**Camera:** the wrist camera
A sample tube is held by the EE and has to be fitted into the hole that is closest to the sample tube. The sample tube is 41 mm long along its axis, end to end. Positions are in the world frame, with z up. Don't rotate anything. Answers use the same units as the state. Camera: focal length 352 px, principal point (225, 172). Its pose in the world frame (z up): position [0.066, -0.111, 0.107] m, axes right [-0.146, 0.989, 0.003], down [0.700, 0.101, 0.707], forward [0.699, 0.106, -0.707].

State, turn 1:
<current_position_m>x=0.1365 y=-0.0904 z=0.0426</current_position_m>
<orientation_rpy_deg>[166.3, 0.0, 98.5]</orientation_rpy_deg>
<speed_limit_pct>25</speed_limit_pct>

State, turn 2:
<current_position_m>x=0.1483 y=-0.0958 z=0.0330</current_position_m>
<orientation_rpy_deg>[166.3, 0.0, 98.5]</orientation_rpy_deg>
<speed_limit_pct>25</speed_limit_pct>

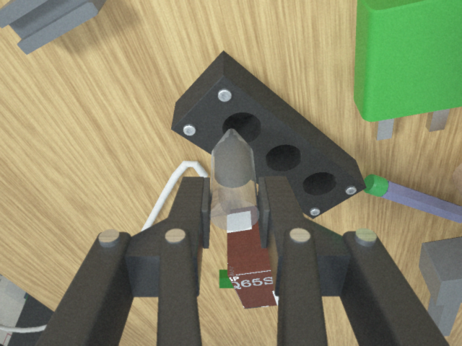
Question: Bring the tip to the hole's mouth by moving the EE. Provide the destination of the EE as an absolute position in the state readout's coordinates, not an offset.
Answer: x=0.1514 y=-0.0909 z=0.0257
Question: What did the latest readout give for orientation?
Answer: [166.3, 0.0, 98.5]
